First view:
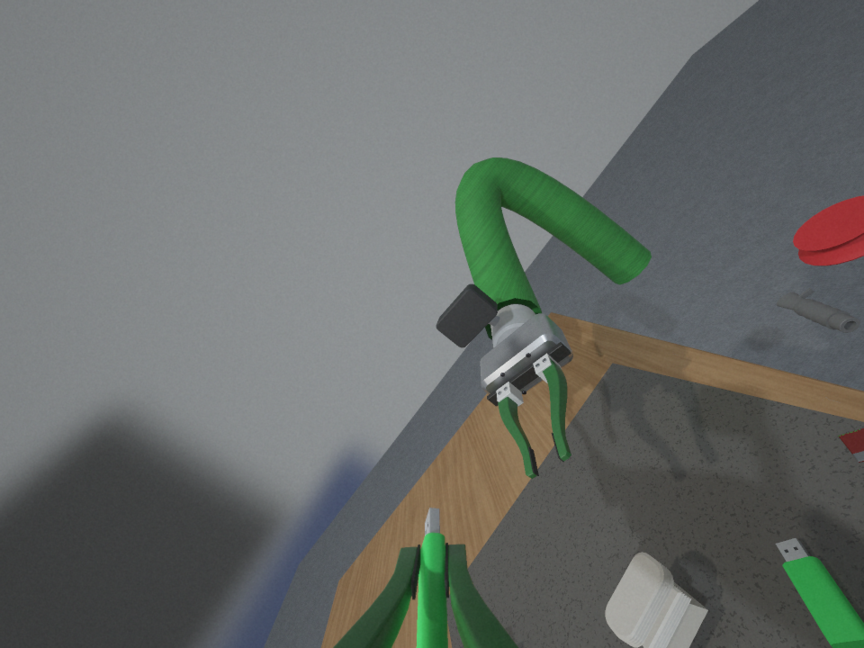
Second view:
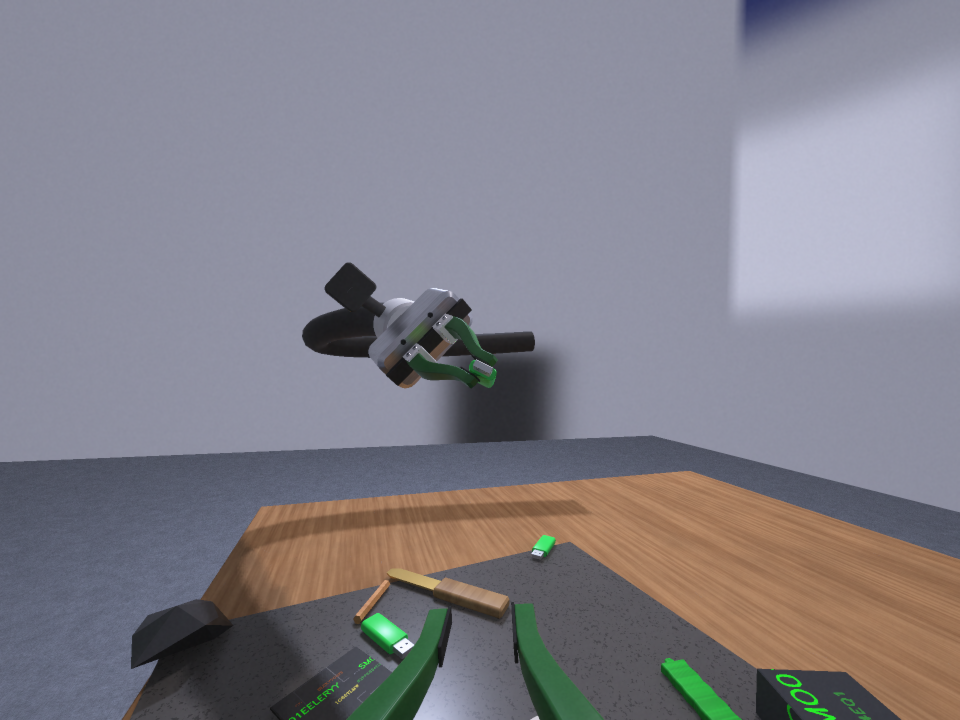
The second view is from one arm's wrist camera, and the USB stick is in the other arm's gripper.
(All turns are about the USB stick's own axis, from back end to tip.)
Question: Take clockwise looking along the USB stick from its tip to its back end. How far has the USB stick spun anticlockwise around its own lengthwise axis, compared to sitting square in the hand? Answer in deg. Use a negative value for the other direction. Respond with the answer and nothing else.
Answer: +16

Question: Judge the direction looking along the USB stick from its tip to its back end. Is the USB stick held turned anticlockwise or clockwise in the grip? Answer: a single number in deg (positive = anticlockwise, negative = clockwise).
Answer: +16

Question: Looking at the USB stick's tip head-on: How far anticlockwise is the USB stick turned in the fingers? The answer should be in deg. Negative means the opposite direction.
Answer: +16
